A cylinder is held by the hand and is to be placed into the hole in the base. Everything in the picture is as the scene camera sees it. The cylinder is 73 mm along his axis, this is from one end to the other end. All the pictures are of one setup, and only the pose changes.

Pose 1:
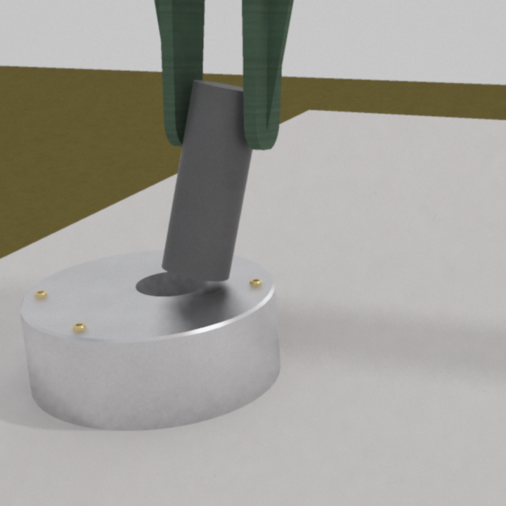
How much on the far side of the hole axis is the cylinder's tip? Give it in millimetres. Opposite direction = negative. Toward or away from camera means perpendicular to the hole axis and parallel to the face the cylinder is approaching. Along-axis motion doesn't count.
-5.8
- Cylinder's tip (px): (195, 272)
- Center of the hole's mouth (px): (171, 283)
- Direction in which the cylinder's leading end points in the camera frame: [-0.18, 0.97, 0.19]
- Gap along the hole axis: 6.0 mm

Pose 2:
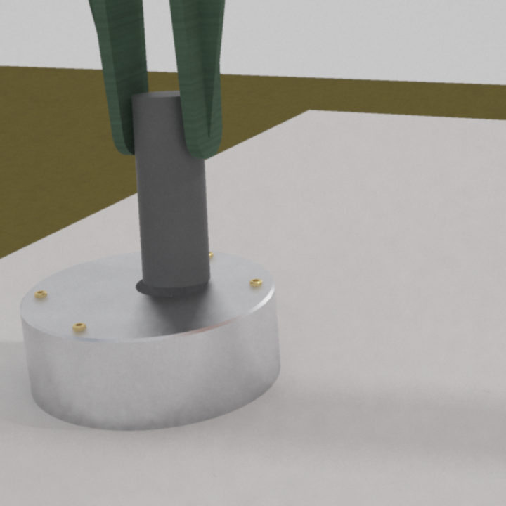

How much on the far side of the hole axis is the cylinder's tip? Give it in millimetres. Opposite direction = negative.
-0.5
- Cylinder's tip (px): (176, 279)
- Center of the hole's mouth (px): (171, 283)
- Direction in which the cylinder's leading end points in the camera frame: [0.04, 0.98, 0.21]
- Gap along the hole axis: 1.7 mm

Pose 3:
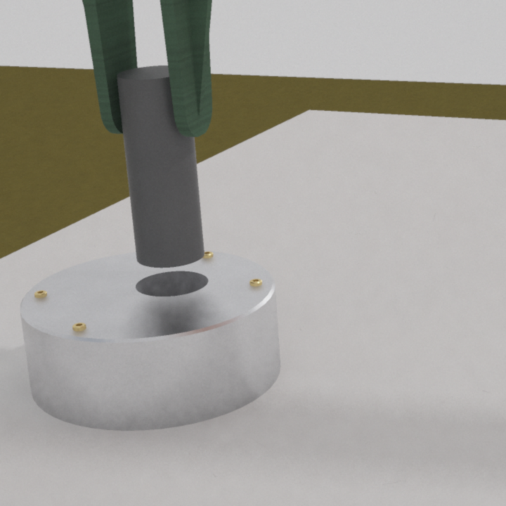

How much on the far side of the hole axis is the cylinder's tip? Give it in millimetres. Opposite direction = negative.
+0.2
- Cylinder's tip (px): (170, 256)
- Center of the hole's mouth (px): (171, 283)
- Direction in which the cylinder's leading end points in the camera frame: [0.07, 0.94, 0.33]
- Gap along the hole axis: 11.4 mm
